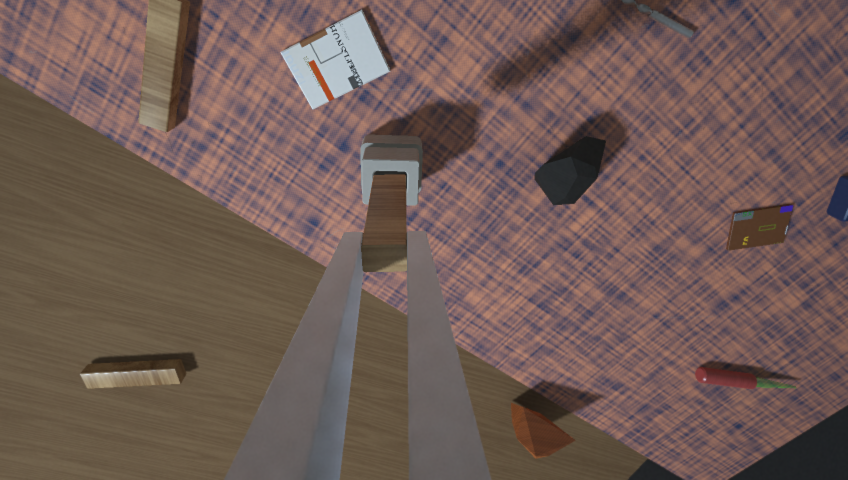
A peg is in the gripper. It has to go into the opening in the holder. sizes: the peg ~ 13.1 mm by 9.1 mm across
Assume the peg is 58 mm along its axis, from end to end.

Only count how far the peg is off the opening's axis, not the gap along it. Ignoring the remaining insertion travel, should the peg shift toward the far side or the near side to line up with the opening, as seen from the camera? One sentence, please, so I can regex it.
It should shift toward the far side.
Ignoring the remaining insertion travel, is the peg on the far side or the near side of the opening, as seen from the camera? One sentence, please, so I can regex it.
It is on the near side.
